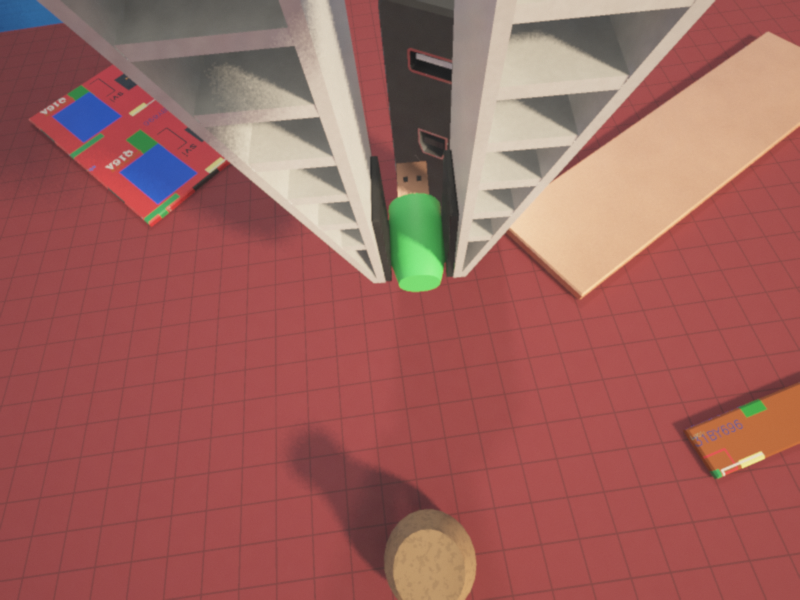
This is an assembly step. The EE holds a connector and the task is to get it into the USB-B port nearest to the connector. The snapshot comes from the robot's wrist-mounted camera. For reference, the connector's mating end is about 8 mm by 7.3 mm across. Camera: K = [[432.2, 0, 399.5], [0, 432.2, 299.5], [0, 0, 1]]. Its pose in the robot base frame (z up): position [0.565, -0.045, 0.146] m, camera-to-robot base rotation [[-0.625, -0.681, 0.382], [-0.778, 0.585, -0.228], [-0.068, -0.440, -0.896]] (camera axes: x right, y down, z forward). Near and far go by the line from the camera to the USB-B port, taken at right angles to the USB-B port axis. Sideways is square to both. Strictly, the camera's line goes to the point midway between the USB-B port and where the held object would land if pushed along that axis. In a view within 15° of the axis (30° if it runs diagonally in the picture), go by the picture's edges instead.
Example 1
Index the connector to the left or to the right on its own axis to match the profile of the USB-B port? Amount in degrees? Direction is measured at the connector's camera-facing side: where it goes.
Left, 1°

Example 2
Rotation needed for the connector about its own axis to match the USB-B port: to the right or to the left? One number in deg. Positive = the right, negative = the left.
-1

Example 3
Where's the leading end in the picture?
(411, 170)

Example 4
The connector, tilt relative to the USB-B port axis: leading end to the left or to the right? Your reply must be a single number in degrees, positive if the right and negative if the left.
-30

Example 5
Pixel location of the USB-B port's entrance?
(432, 144)

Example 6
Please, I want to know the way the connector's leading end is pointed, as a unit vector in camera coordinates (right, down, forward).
[-0.05, -0.92, 0.39]

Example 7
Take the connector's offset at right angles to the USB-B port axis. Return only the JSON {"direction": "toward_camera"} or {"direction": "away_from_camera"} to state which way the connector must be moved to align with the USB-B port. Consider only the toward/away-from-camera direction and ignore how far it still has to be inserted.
{"direction": "away_from_camera"}

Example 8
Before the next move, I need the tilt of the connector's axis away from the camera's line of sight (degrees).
50°

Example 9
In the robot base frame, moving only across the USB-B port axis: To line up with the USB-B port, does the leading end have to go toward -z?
Yes

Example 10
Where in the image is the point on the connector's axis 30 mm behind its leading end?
(418, 267)

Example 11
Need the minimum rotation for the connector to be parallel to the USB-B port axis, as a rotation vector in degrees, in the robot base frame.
[3, 1, -32]

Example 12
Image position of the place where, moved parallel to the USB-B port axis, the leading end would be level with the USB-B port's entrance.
(435, 137)

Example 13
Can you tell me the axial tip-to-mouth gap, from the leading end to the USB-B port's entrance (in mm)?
13.8 mm

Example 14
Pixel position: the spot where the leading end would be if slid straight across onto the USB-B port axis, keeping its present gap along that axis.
(409, 177)

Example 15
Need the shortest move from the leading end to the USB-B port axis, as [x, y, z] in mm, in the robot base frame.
[0.7, 0.3, -3.1]
